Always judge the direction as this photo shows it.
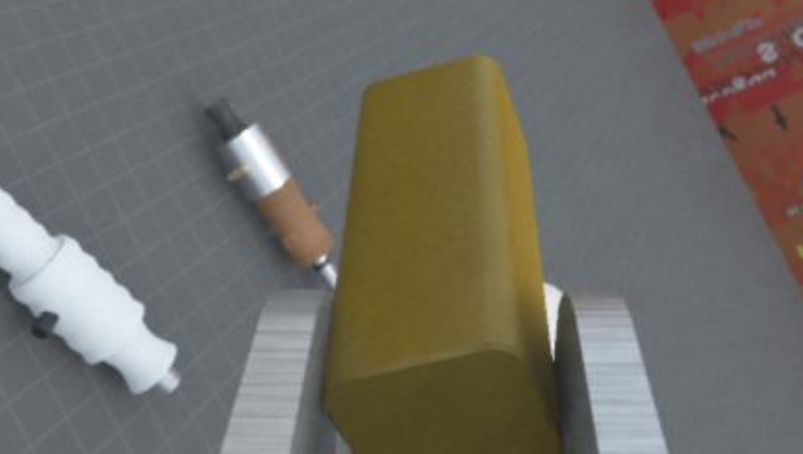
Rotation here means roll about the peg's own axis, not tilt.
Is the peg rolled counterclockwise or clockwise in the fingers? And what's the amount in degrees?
18° counterclockwise
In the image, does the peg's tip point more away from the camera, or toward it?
away
